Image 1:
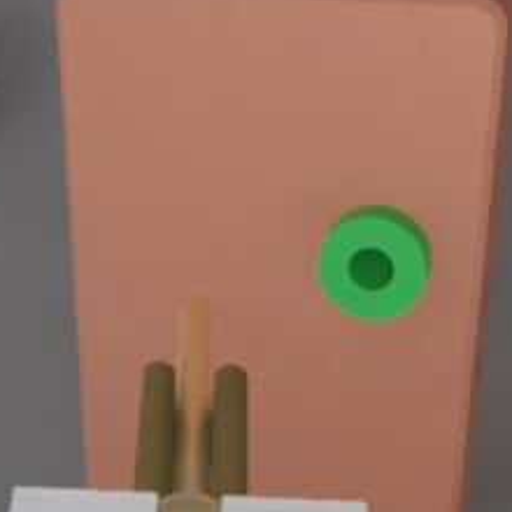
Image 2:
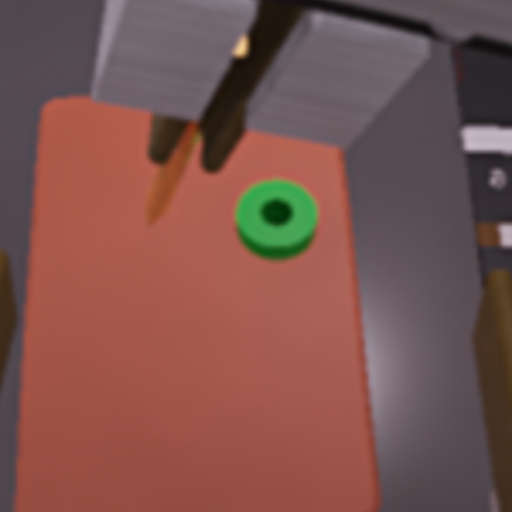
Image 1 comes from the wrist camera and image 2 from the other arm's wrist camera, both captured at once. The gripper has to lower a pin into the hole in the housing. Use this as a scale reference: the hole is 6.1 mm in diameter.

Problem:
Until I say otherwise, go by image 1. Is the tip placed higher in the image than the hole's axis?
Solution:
no
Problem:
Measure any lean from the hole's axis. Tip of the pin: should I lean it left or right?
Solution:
Right.
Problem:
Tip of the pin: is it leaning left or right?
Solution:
Left.
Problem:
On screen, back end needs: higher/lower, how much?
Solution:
Higher, 3°
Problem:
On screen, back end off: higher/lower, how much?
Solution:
Lower, 3°
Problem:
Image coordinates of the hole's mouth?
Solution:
(370, 269)
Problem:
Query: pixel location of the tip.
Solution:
(198, 293)
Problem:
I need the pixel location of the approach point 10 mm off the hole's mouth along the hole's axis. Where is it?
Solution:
(355, 300)
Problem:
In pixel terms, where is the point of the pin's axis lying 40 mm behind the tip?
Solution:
(191, 464)
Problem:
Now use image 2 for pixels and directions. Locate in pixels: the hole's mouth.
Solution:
(276, 212)
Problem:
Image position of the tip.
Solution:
(148, 224)
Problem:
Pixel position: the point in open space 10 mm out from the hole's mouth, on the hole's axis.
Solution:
(277, 178)
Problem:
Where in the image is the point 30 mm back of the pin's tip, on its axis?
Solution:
(190, 123)
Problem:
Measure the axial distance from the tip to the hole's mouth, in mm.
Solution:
4.2 mm
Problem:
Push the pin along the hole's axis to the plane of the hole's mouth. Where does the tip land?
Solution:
(150, 238)
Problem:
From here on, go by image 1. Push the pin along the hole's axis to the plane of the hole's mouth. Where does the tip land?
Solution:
(207, 281)
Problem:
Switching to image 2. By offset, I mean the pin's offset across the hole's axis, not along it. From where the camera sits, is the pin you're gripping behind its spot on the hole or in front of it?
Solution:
In front
